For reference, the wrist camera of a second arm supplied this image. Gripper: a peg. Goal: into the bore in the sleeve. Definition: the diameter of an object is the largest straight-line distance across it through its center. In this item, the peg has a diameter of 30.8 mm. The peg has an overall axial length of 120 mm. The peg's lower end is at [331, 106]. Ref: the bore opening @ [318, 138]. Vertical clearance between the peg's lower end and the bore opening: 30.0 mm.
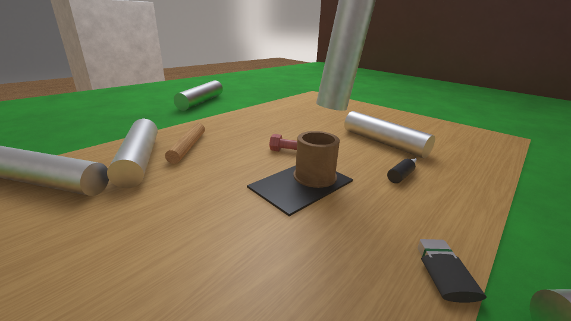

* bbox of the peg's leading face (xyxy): [316, 101, 346, 110]
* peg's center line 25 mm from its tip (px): [337, 80]
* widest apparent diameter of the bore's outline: 33 px
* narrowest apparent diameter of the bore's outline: 12 px
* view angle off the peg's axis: 79.1 deg
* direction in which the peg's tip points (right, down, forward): [-0.17, 0.90, 0.39]
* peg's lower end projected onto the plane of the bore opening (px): [328, 134]
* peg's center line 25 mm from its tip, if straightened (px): [334, 80]
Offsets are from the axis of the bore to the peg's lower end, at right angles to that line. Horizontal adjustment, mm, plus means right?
-9.4 mm
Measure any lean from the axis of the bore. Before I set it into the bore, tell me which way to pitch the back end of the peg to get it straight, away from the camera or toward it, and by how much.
Toward the camera by 4.2°
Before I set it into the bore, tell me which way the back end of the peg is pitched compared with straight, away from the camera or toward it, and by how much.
Away from the camera by 4.2°
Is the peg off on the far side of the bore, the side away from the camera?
Yes
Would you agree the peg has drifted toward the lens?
No
